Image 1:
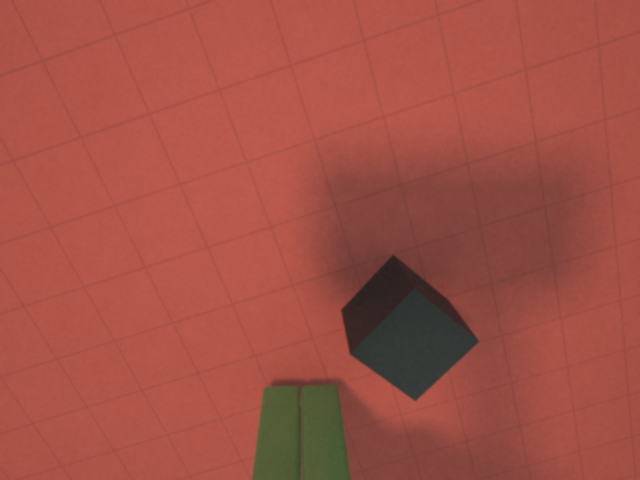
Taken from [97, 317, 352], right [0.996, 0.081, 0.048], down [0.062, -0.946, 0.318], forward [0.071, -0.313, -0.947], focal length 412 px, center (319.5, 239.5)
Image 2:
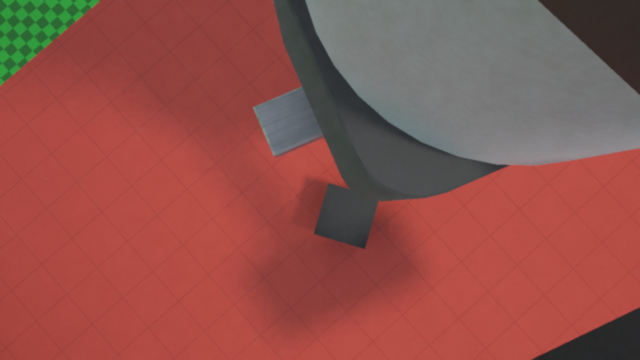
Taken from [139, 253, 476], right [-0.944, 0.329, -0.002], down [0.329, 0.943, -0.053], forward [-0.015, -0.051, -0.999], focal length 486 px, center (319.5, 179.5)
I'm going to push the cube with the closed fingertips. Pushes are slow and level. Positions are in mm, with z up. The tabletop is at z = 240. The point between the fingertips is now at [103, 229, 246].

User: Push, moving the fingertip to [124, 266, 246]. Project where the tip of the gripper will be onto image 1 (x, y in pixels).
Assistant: [383, 296]

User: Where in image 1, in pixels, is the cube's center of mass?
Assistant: [403, 324]

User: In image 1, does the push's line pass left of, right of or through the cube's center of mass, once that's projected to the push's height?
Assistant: Left of it

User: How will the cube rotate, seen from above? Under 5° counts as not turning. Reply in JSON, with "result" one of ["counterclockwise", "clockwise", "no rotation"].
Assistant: {"result": "clockwise"}
